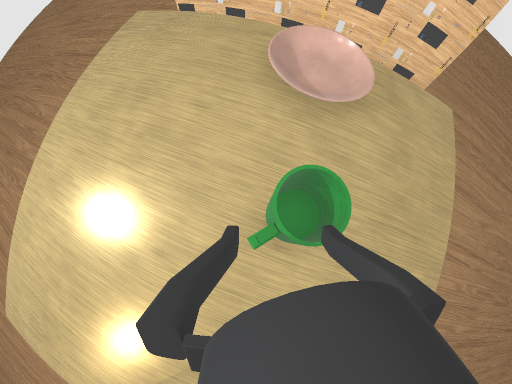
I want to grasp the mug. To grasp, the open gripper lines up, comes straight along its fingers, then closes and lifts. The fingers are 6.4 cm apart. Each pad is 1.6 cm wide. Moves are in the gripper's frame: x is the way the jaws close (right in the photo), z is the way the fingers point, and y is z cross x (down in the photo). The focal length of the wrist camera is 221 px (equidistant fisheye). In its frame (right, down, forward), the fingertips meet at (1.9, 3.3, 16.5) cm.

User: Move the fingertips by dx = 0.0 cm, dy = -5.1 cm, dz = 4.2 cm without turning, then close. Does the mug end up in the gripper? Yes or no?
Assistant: No
